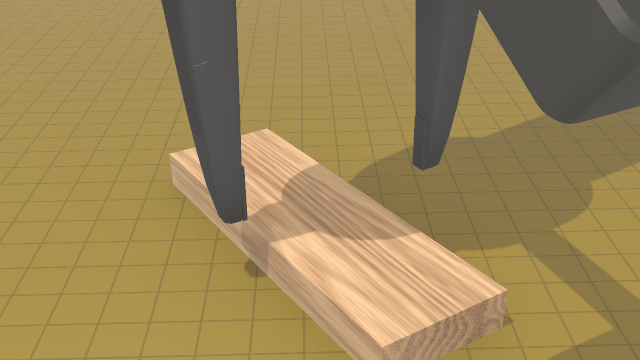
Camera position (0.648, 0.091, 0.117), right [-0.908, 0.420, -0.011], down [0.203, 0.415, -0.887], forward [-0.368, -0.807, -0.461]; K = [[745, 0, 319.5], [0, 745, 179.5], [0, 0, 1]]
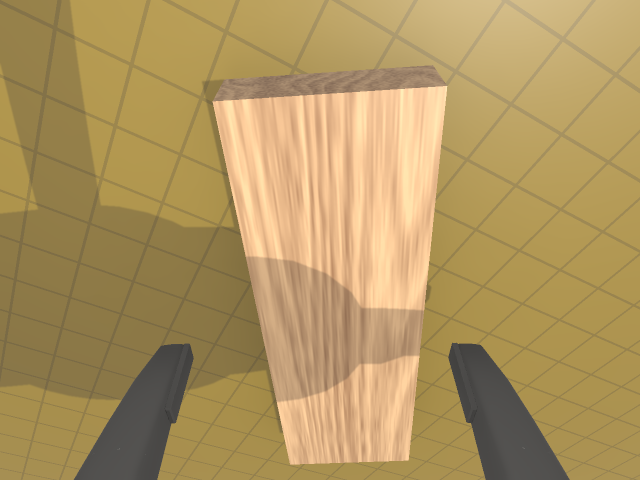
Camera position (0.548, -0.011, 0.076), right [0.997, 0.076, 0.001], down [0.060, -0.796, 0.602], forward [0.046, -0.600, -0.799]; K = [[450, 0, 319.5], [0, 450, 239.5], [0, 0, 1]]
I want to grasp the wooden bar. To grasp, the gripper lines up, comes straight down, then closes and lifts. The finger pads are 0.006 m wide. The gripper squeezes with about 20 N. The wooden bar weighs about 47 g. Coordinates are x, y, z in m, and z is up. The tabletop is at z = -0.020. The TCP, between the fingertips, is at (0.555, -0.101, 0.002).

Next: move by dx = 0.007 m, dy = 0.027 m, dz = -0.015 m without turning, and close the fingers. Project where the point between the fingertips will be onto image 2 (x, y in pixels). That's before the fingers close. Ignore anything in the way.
(356, 229)

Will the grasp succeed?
Yes

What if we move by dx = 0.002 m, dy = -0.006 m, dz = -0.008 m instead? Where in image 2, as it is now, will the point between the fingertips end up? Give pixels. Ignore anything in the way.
(327, 342)

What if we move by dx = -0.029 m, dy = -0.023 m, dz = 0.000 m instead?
(211, 397)
